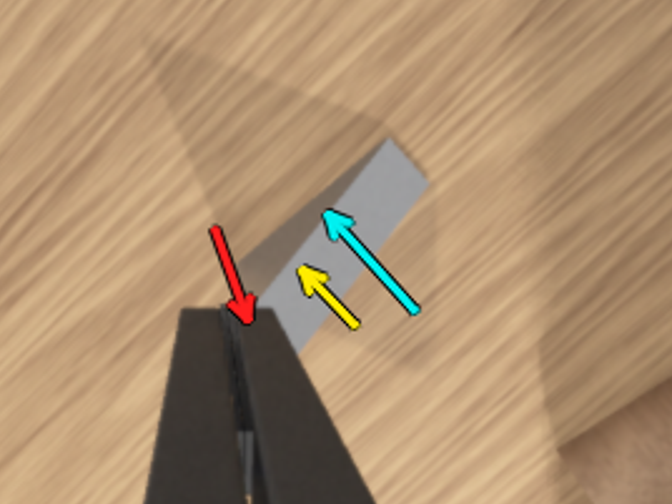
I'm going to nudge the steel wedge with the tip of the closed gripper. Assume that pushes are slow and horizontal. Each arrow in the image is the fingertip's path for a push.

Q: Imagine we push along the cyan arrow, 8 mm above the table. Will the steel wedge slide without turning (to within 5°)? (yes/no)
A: no
